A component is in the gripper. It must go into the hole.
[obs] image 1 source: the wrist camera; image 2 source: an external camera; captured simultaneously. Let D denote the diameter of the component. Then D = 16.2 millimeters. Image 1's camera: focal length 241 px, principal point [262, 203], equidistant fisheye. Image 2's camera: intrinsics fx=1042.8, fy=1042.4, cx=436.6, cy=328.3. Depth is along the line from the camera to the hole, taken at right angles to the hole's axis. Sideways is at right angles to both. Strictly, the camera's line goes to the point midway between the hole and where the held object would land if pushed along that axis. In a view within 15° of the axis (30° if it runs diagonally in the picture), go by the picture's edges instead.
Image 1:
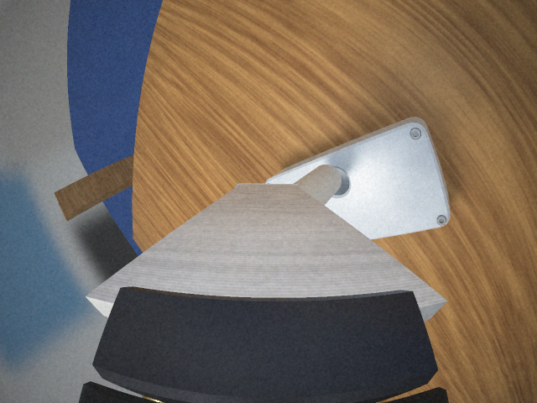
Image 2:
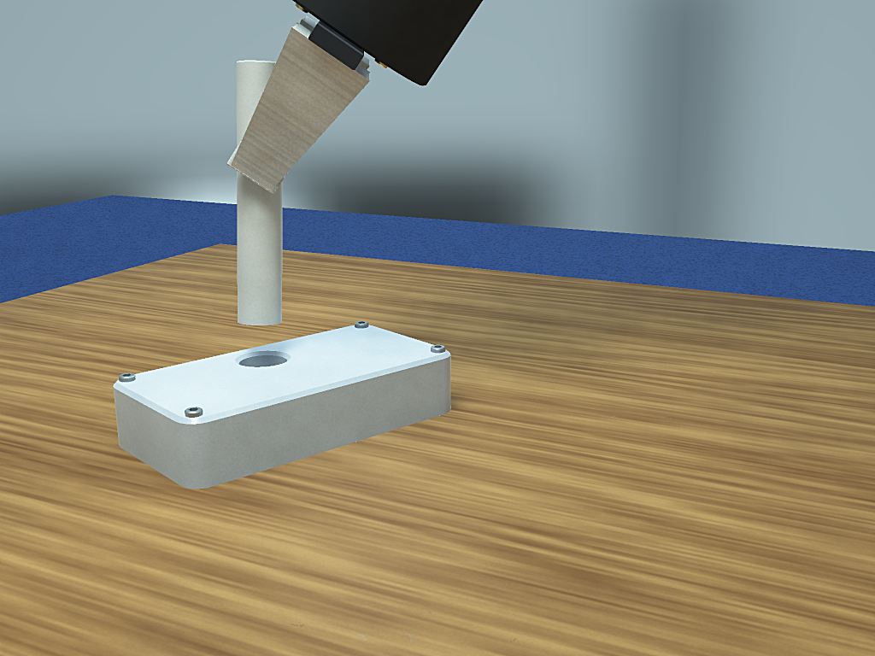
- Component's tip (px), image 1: [326, 179]
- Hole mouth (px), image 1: [334, 182]
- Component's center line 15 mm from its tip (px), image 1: [316, 188]
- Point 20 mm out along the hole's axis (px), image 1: [320, 197]
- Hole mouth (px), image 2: [262, 358]
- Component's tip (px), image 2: [259, 321]
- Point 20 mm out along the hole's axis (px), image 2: [259, 305]
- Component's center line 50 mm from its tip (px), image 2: [259, 185]
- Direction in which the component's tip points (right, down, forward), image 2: [-0.03, 0.99, 0.16]
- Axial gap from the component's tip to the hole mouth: 12.2 mm
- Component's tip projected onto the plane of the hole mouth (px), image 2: [261, 353]
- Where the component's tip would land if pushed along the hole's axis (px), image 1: [334, 171]
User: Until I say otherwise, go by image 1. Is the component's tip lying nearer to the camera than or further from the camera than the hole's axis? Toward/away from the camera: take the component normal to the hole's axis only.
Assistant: Nearer
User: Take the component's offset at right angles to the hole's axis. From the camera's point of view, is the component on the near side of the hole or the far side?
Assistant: The near side.
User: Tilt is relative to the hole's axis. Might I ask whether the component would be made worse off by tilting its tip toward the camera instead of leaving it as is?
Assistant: No
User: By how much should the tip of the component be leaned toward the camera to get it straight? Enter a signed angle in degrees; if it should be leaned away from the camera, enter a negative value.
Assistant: 6.4°
